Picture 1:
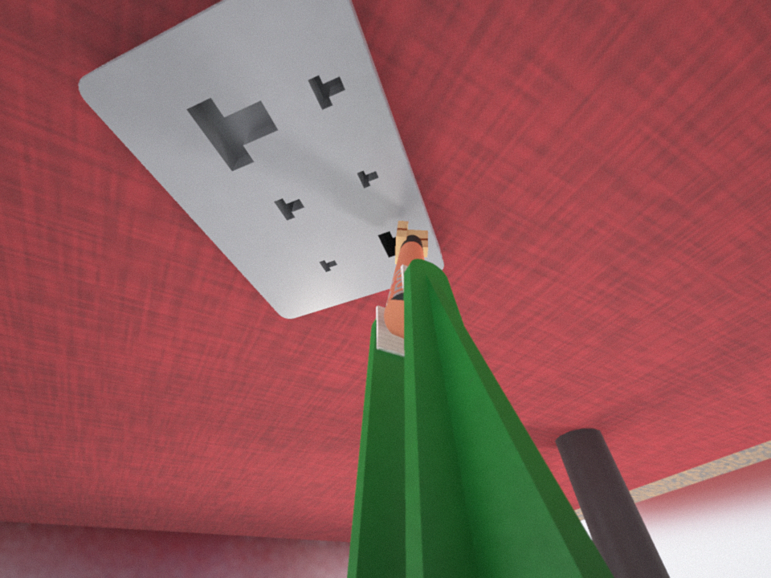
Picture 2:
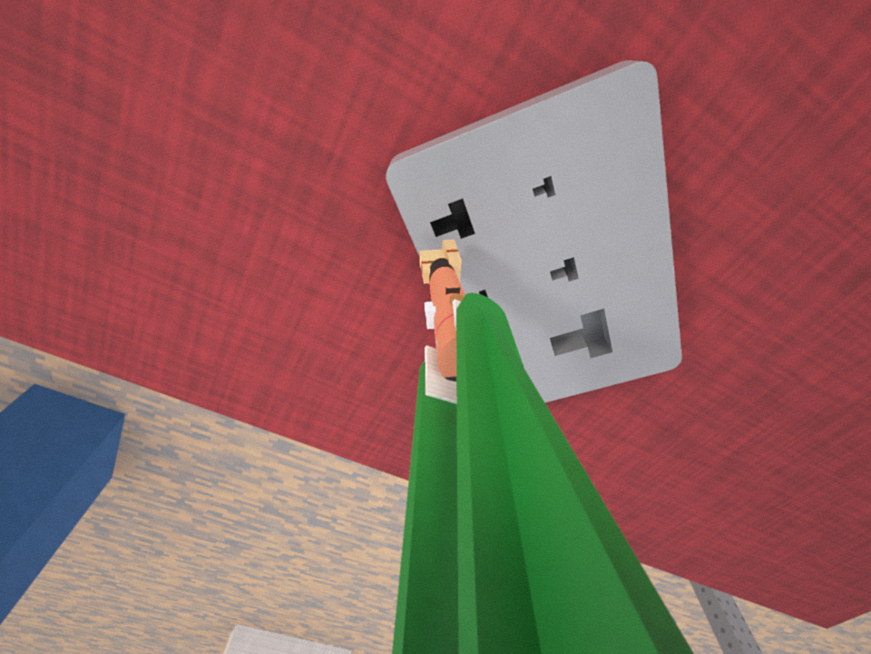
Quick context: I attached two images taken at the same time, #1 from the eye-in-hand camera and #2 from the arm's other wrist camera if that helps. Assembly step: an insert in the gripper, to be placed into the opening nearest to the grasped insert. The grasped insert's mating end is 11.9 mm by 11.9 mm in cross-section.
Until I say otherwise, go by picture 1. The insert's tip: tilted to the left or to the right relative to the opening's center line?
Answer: Right
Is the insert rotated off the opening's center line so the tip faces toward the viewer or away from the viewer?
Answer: Away
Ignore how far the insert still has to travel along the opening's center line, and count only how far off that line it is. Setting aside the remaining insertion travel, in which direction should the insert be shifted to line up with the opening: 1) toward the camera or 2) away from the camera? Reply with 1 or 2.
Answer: 2
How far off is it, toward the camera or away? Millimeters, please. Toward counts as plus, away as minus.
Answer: +8 mm
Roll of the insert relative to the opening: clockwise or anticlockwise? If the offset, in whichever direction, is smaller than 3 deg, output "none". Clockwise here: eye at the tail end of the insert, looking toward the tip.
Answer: Clockwise
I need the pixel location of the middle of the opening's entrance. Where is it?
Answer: (398, 241)
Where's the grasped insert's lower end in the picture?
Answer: (412, 234)
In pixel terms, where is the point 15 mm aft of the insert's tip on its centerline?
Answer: (411, 253)
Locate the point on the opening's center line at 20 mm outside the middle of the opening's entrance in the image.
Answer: (402, 273)
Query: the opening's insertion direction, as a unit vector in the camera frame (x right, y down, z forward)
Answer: [-0.05, -0.70, 0.71]
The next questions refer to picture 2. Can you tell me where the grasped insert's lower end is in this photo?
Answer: (436, 254)
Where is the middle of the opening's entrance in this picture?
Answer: (450, 223)
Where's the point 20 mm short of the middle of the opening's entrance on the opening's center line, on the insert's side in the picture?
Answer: (452, 245)
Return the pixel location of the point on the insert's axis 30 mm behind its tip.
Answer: (450, 309)
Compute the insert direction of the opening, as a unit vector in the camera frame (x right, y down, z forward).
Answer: [0.01, -0.54, 0.84]
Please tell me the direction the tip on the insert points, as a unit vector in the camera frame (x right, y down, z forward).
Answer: [-0.14, -0.66, 0.74]
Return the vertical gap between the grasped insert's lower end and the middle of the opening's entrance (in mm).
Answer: 7 mm
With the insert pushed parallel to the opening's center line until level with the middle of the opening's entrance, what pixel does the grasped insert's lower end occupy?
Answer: (436, 247)
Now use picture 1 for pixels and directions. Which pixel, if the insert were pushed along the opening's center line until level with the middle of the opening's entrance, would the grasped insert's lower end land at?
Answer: (410, 224)
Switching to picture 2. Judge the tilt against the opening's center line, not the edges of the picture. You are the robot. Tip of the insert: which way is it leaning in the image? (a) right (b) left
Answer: b
